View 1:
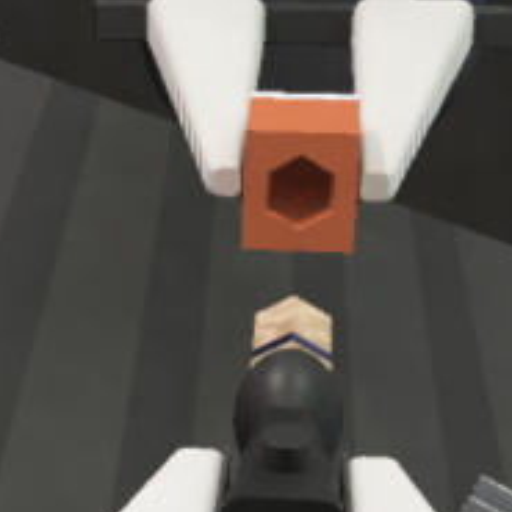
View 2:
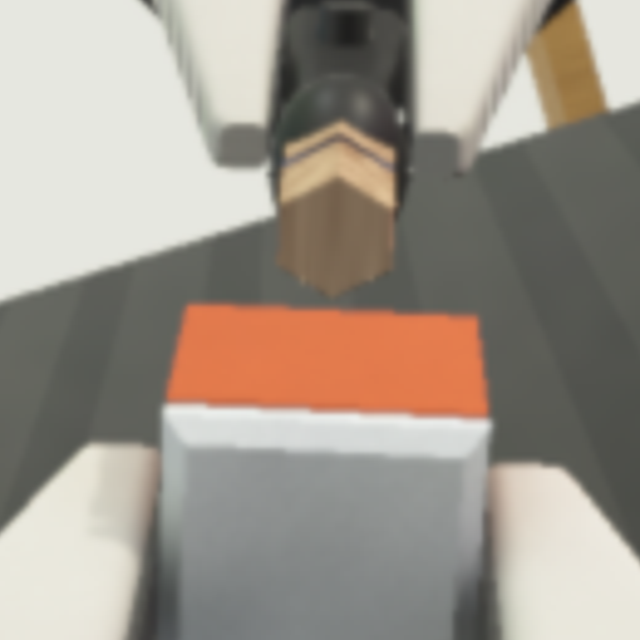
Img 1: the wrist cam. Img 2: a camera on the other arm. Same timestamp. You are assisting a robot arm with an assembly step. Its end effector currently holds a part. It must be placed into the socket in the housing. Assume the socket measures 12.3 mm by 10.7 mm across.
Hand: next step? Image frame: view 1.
It's lined up and straight, so push it straight in.

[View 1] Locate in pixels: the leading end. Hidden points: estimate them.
(292, 333)

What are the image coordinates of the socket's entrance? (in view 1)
(299, 192)

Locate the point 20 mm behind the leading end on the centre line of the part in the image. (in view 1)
(289, 399)

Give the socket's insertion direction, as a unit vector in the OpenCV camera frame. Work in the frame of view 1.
[0.11, -0.49, 0.87]

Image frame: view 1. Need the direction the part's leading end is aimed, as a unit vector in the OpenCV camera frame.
[0.11, -0.49, 0.87]

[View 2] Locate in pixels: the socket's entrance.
(323, 459)

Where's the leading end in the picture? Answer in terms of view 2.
(335, 237)

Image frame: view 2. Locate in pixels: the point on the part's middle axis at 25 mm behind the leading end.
(338, 169)

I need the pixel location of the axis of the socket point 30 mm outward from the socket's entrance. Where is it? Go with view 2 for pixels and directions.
(330, 330)

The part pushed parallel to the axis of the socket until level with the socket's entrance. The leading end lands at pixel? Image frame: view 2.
(323, 459)

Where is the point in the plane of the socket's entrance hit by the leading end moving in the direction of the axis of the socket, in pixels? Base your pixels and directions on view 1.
(299, 192)

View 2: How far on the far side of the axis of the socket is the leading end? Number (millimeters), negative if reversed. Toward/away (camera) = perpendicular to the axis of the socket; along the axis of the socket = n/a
0
